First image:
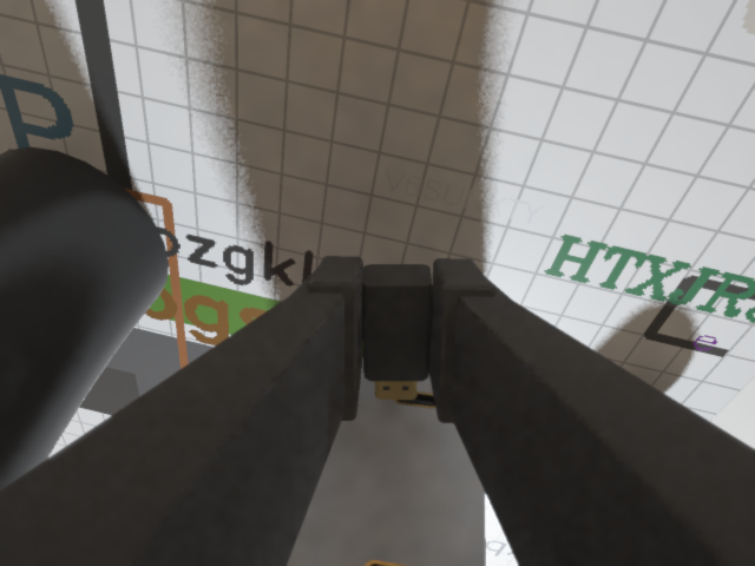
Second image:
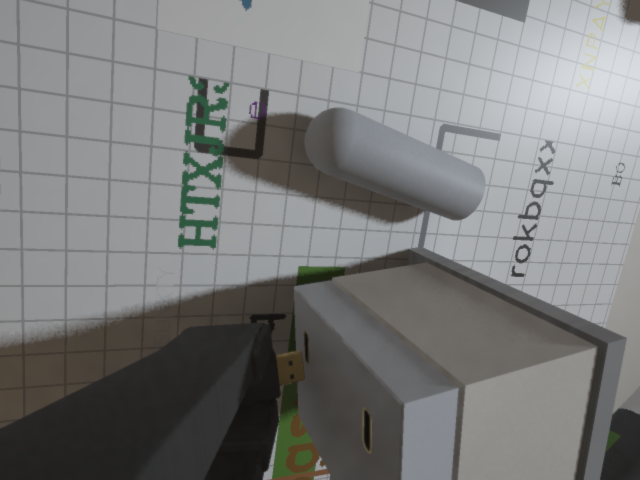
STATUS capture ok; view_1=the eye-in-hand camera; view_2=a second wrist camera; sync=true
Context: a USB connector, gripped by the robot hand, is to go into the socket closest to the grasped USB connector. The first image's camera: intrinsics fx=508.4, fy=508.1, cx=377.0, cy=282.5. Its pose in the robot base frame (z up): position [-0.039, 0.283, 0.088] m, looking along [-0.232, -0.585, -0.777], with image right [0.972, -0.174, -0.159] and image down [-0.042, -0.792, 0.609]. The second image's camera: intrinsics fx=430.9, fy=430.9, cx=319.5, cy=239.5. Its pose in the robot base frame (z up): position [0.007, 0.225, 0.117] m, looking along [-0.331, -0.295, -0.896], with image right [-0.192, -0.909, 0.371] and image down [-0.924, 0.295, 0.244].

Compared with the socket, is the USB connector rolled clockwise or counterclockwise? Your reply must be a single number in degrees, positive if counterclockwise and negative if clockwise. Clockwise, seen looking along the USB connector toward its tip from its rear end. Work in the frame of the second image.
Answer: +7.9
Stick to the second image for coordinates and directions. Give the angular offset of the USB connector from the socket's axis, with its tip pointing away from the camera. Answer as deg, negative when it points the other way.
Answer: -5.9
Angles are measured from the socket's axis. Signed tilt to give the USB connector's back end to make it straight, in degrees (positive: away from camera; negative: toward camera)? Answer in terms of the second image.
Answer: -5.9°
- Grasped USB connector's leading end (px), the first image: (395, 395)
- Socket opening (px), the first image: (416, 398)
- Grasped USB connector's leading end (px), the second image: (302, 365)
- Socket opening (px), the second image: (306, 347)
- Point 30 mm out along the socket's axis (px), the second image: (187, 373)
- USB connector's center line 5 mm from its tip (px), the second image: (284, 369)
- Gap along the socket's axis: 2 mm
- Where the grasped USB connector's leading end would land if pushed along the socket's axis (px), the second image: (308, 363)
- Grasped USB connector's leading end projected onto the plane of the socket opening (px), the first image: (395, 401)
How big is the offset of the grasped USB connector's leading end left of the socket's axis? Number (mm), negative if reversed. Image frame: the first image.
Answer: +4
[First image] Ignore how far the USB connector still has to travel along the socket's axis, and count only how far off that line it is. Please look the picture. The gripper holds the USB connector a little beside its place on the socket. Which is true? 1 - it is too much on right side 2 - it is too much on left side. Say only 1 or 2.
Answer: 2
